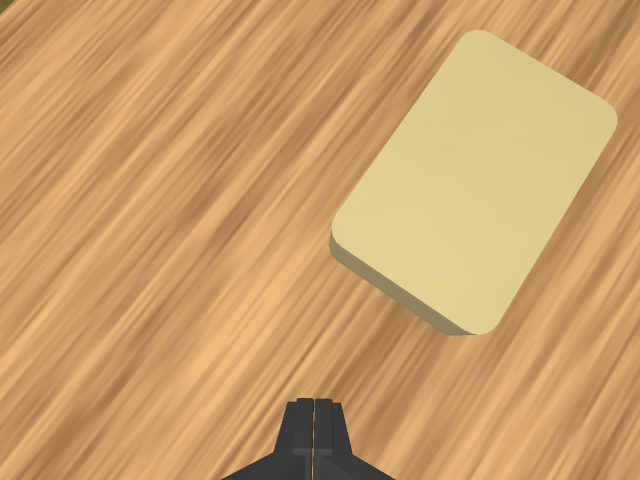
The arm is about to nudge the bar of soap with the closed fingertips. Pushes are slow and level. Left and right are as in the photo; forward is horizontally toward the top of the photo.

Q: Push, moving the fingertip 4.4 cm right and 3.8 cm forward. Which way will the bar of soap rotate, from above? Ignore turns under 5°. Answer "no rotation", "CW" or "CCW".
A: CCW
